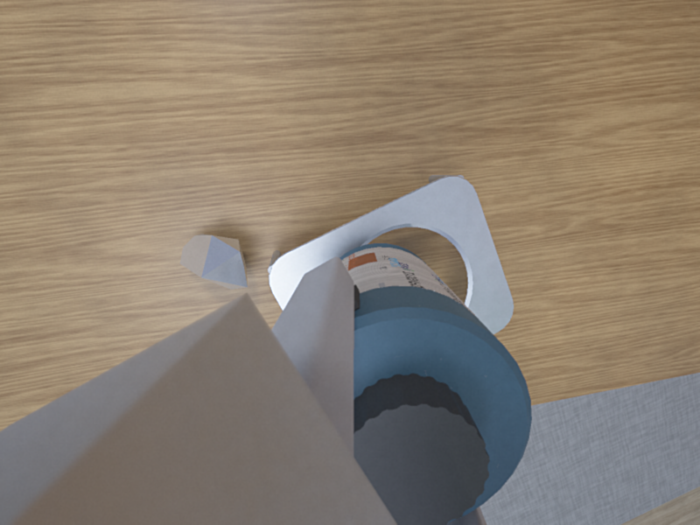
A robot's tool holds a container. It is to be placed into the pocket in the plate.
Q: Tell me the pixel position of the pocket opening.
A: (408, 291)

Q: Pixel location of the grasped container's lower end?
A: (378, 301)

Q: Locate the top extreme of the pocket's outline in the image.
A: (411, 227)

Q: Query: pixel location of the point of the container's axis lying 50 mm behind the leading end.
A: (387, 342)

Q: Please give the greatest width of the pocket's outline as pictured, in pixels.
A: 129 px

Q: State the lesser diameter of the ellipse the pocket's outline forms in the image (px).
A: 117 px

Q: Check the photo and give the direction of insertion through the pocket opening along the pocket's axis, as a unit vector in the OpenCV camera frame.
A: [-0.15, -0.24, 0.96]

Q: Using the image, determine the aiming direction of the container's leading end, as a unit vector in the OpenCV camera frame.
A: [0.00, -0.21, 0.98]

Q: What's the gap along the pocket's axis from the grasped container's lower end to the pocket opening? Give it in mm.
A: 6.8 mm

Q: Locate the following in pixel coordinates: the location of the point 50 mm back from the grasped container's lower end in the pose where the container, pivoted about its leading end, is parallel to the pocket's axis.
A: (408, 345)

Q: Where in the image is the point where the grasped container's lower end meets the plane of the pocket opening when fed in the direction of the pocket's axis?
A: (375, 297)

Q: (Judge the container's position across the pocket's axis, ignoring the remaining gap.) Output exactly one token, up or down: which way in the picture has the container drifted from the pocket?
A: down

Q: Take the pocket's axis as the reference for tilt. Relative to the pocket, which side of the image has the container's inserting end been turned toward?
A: Right

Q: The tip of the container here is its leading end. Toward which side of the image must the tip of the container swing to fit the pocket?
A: Left

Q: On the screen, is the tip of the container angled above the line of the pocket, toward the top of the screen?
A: No

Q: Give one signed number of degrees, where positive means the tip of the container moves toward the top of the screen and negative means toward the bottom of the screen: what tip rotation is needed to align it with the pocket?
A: 2
